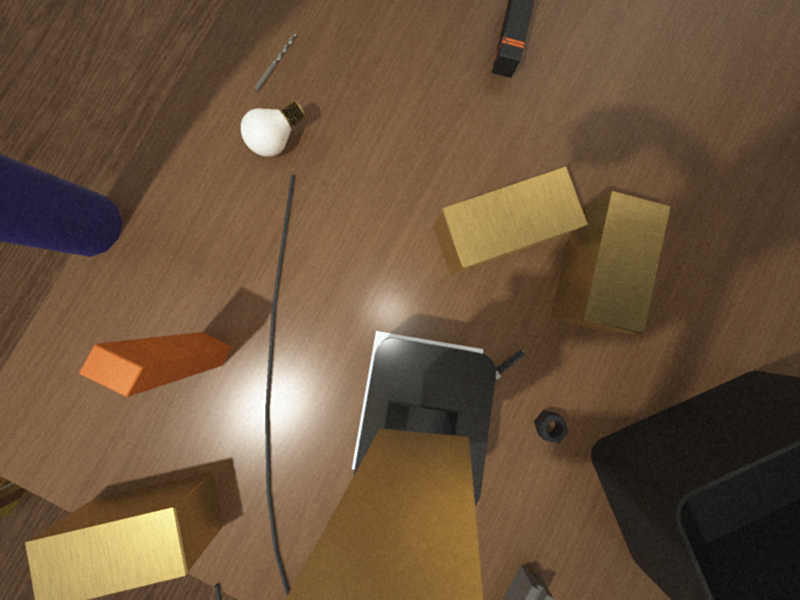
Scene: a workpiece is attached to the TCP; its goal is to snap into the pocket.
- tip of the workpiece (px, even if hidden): (422, 475)
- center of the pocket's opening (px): (419, 444)
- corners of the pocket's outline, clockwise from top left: (391, 403), (458, 414), (448, 486), (379, 475)
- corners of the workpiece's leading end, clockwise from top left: (382, 429), (466, 437), (465, 522), (381, 510)
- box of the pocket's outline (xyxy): [379, 403, 458, 486]
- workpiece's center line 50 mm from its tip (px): (404, 575)
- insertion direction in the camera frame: [-0.05, 0.11, 0.99]
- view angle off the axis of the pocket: 20 degrees
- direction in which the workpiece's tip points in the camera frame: [0.18, -0.03, 0.98]
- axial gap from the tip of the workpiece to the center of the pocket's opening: 46 mm
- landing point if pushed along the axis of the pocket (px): (413, 439)

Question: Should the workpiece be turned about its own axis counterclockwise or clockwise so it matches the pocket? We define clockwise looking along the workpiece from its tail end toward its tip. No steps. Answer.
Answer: clockwise

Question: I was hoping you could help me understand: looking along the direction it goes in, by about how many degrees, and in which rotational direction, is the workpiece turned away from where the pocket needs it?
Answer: 8° counterclockwise

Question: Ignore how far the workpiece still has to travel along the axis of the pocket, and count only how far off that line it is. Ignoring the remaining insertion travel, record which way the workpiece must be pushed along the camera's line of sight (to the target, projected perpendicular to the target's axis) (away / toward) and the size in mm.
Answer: Away, 4 mm

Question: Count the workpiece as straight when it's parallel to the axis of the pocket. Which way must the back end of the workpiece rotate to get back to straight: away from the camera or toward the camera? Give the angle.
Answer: Toward the camera, 4°

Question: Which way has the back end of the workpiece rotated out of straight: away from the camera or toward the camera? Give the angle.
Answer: Away from the camera, 4°

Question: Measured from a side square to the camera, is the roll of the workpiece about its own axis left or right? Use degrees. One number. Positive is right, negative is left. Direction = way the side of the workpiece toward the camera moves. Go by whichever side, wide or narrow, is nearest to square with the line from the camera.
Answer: -9

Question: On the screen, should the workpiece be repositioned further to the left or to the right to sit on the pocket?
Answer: It should be repositioned further to the right.

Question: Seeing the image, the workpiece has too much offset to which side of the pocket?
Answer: The left

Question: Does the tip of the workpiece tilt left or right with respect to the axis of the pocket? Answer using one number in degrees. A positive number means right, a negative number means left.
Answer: +15
